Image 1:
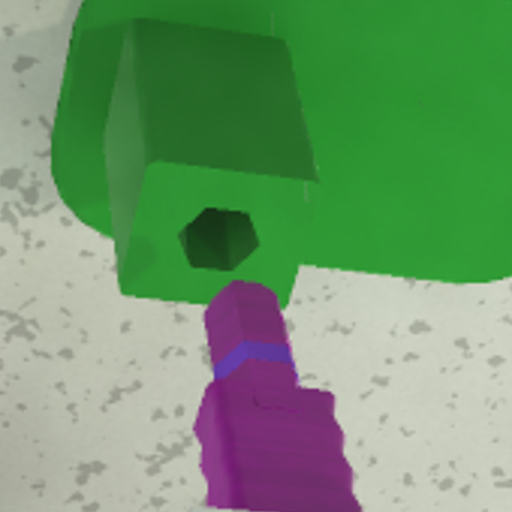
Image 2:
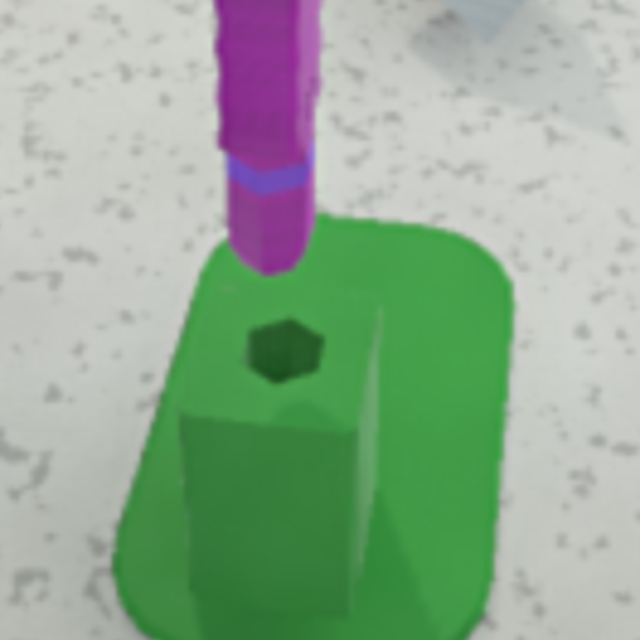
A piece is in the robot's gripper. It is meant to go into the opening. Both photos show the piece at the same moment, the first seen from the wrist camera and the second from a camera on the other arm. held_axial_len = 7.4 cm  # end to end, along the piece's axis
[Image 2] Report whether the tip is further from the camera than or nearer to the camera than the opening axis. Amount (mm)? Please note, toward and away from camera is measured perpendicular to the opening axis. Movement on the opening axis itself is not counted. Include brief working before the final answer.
Image 2: tip at [271, 257], opening at [283, 350]
Image 1: tip at [240, 300], opening at [219, 239]
Let g be the gap along the axis, d the offset away from image 2's camera, and s the offset to the right in image 2
s ≈ -0.9 mm
In image 2 it looks 7.8 mm out along the axis: 0.68 g + 0.73 d = 7.8
In image 1 it looks 1.0 mm across the axis (right is positive): 0.99 d - 0.15 s = 1.0
Solving: g = 10.5 mm, d = 0.9 mm
Answer: 0.9 mm further

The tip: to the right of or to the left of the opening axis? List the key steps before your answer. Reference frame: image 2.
Tip at [271, 257], opening at [283, 350]
Gap along the axis ≈ 10.5 mm
Pushed straight in, it lands at [273, 343]
Its miss has a component of 9.9 px to the left
Scale that way ≈ 11.15 px/mm
Offset = 9.9 / 11.15 = 0.9 mm
Answer: left
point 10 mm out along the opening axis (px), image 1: [229, 305]
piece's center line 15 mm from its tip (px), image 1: [263, 409]
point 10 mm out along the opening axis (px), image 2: [281, 268]
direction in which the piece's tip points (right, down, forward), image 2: [-0.04, 0.86, 0.51]
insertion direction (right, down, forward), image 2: [-0.03, 0.85, 0.53]
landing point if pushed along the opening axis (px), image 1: [228, 231]

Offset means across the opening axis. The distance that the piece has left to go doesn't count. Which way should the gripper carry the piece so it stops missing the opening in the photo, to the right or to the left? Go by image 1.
It should carry it to the left.
